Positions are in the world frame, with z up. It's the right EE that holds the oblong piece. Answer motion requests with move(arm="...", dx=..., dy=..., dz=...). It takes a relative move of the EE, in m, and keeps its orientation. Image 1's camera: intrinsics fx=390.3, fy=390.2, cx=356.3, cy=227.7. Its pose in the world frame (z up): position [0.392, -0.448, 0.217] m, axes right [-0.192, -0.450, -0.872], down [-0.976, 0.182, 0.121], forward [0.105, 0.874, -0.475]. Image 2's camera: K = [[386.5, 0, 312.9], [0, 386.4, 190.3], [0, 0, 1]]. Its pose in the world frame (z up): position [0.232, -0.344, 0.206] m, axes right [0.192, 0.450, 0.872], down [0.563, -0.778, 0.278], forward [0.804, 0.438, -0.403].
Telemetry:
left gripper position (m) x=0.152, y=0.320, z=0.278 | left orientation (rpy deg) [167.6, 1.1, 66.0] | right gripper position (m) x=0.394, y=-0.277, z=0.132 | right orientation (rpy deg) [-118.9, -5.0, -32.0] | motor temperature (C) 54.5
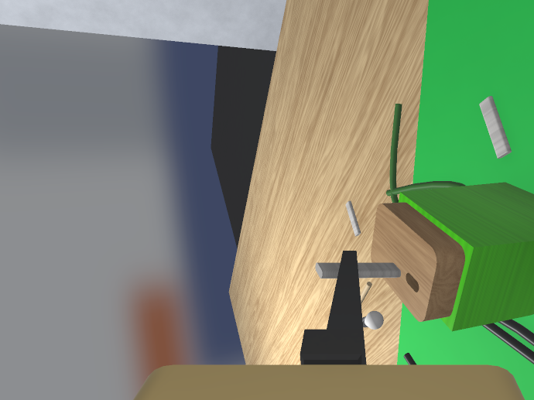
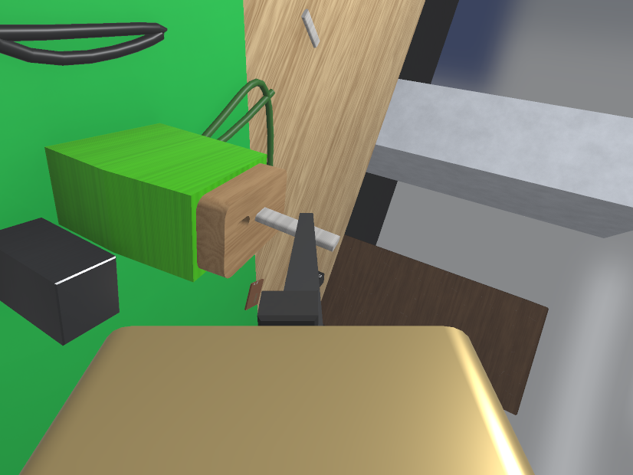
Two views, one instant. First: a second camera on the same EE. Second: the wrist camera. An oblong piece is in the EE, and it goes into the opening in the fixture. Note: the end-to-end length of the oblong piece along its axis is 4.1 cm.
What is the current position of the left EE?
x=0.152, y=0.320, z=0.278
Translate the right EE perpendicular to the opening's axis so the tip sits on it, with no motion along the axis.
move(arm="right", dx=-0.007, dy=-0.011, dz=0.002)
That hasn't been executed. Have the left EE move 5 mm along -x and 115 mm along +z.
move(arm="left", dx=-0.005, dy=0.000, dz=0.115)
